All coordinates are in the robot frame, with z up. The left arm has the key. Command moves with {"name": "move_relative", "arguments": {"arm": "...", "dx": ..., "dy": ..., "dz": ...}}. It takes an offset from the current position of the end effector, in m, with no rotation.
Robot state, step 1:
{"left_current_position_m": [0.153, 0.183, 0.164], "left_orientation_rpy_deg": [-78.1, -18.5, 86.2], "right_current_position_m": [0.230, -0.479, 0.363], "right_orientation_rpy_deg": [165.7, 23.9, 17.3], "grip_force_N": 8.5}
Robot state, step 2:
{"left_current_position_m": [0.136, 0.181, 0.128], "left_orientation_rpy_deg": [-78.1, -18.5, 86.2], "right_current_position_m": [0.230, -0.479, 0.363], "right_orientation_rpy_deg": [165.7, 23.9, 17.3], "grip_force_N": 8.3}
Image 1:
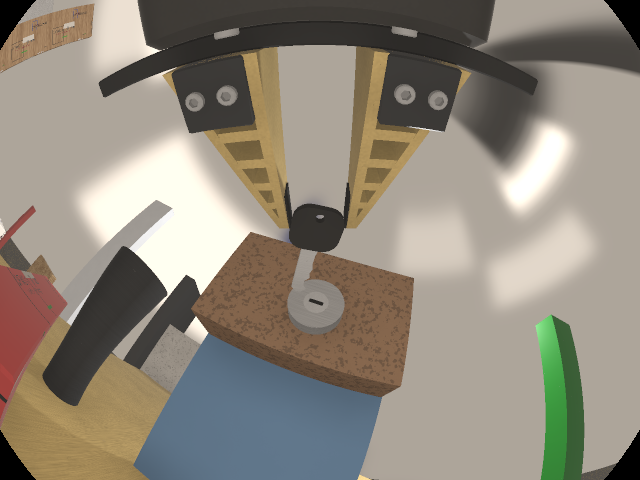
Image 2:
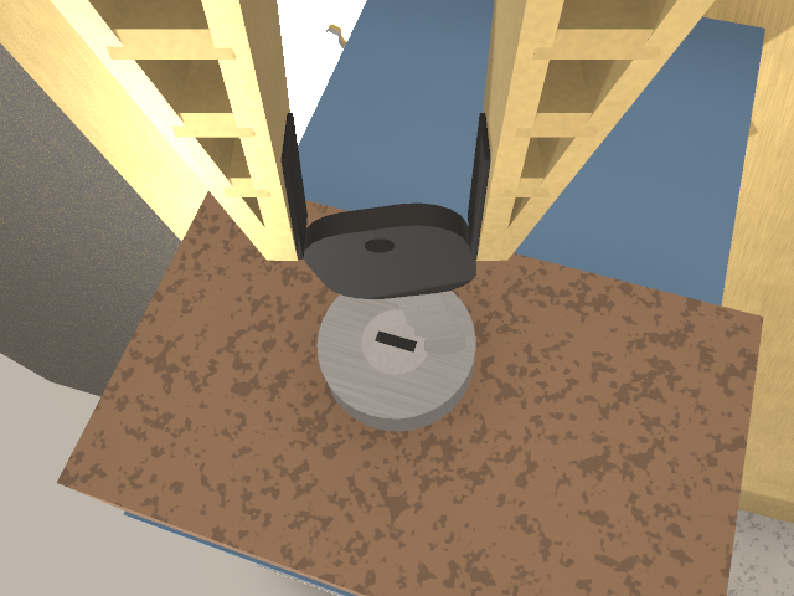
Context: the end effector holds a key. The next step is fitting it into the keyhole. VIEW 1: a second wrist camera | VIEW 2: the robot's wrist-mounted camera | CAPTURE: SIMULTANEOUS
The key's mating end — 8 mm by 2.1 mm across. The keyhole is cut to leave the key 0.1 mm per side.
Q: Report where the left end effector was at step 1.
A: [0.153, 0.183, 0.164]
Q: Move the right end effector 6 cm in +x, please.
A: {"name": "move_relative", "arguments": {"arm": "right", "dx": 0.060, "dy": 0.000, "dz": 0.000}}
